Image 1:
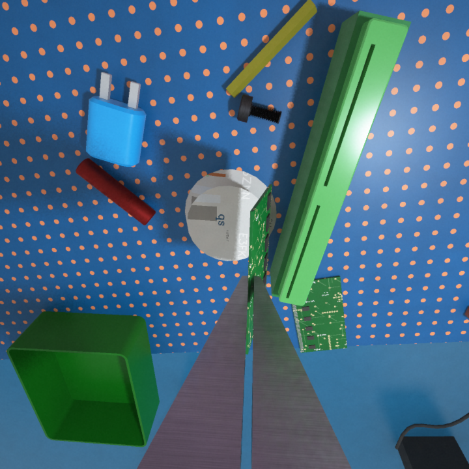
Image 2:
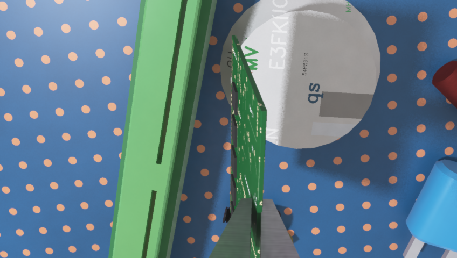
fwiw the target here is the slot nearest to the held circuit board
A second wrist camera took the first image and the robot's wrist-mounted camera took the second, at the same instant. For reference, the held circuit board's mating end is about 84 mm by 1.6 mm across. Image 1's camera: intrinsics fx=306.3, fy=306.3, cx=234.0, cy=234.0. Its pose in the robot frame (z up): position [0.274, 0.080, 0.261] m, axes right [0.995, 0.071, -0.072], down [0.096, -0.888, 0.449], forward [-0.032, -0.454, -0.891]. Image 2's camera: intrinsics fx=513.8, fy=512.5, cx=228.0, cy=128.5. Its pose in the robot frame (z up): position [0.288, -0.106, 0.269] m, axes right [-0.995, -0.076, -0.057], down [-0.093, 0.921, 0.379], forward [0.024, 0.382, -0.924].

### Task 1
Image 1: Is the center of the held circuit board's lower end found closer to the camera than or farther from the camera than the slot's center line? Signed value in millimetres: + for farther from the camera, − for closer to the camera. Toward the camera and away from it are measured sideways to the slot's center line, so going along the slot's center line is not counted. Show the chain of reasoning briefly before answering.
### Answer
Image 1: leading end at [267, 242], slot at [301, 255]
Image 2: leading end at [232, 130], slot at [171, 79]
Let g be the gap along the axis, d the offset away from image 1's camera, and s the offset to the right in image 1
s ≈ -23.2 mm
In image 1 it looks -14.2 mm out along the axis: 0.52 g + 0.85 d + 0.08 s = -14.2
In image 2 it looks 6.5 mm out along the axis: 0.33 g - 0.71 d + 0.62 s = 6.5
Solving: g = 13.8 mm, d = -23.0 mm
Answer: -23.0
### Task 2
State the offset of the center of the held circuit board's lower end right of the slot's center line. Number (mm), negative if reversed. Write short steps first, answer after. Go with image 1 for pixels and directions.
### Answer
Leading end at [267, 242], slot at [301, 255]
Gap along the axis ≈ 13.8 mm
Pushed straight in, it lands at [267, 233]
Its miss has a component of 30.8 px left
Scale that way ≈ 1.33 px/mm
Offset = 30.8 / 1.33 = 23.2 mm
Answer: -23.2
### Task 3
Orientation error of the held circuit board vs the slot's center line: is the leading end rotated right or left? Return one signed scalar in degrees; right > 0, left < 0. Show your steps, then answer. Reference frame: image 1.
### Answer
Leading end at [267, 242]
50 mm back along its center line: [254, 274]
If it were straight, that would be at [269, 284]
The difference has a component of 13.0 px left
At about 1.76 px/mm, that's 13.0 / 1.76 = 7.4 mm
Its back end leans asin(7.4 / 50) = 9° that way, so its leading end points right
Answer: 9
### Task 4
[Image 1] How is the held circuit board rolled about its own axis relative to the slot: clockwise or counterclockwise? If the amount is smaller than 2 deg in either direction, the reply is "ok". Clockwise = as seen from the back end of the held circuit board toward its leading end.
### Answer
Counterclockwise
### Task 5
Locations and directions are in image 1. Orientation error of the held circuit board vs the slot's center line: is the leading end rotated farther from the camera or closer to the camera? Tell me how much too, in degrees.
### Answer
Farther, 8 deg
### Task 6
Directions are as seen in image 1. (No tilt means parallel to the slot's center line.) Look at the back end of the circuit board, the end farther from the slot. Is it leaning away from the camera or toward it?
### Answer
Toward it
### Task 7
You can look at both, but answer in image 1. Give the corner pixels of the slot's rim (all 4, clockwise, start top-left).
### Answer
[316, 206], [319, 207], [289, 297], [286, 296]
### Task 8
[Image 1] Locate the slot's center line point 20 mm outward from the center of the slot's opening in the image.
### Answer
[305, 269]
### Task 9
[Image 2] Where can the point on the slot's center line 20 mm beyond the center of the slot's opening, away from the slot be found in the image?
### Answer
[164, 93]
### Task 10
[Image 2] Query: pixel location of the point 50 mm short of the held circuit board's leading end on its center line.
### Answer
[250, 200]
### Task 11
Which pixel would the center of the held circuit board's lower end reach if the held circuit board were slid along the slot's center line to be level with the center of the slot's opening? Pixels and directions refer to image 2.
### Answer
[234, 118]
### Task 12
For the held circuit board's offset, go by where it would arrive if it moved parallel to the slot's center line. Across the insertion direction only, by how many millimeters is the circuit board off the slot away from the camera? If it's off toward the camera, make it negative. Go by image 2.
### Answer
+8.9 mm
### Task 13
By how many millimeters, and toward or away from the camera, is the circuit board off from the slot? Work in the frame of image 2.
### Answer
8.9 mm away from the camera.
